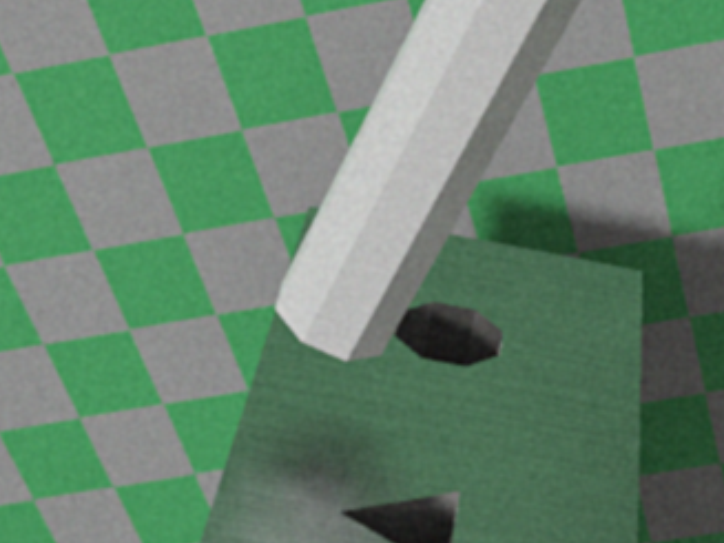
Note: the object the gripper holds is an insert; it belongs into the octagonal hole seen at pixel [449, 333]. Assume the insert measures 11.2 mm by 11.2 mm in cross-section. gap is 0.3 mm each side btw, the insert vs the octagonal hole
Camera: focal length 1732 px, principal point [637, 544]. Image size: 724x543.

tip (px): [331, 319]
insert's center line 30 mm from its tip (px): [463, 72]
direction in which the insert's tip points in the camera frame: [-0.49, 0.66, 0.57]
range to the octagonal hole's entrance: 19.4 cm
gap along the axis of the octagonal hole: 9.4 mm
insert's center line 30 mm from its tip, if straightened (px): [366, 36]
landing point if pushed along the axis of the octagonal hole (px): [322, 395]

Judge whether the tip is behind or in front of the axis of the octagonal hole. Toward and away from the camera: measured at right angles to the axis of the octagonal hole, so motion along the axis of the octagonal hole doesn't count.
in front

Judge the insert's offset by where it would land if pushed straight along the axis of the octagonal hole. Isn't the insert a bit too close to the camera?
Yes

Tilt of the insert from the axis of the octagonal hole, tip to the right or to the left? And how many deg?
left, 17.2°

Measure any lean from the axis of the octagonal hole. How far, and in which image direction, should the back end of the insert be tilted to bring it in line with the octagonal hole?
17.2° to the left

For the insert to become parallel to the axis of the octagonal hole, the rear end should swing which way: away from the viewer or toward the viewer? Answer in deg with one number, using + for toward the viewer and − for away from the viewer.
-1.3

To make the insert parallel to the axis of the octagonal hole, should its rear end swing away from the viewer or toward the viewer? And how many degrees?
away, 1.3°

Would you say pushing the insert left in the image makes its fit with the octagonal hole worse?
Yes

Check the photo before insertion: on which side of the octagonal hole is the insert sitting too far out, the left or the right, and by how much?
The left, 12.2 mm
